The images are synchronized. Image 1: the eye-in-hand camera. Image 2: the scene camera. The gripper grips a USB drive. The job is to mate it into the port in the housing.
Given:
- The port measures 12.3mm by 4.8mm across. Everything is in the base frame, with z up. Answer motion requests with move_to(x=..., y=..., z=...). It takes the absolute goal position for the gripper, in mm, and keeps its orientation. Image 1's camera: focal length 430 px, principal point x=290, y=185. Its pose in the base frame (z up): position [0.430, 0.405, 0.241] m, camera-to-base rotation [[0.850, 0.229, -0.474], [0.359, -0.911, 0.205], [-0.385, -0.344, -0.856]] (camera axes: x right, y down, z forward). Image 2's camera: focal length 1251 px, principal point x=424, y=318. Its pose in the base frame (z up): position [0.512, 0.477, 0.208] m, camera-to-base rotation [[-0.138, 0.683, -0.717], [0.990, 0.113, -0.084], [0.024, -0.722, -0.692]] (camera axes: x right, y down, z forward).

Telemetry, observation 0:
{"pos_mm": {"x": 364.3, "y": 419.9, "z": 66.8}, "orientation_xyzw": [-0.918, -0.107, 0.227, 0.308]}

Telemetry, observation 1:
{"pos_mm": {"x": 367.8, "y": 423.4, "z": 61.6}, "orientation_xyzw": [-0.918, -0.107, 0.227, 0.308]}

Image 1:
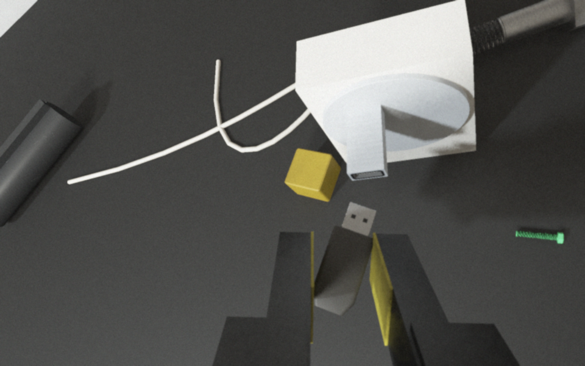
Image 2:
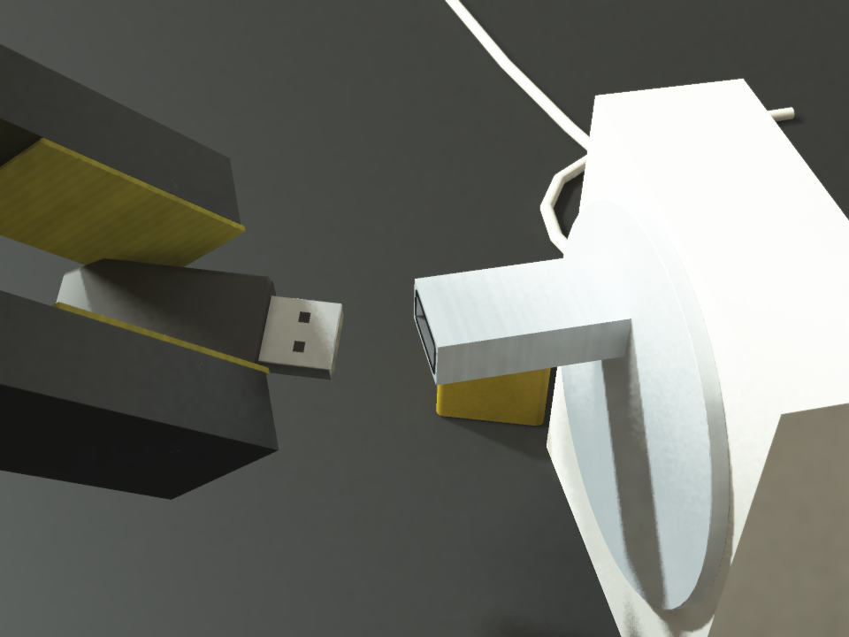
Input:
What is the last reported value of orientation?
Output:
[-0.918, -0.107, 0.227, 0.308]

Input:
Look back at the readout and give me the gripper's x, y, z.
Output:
{"x": 367.8, "y": 423.4, "z": 61.6}
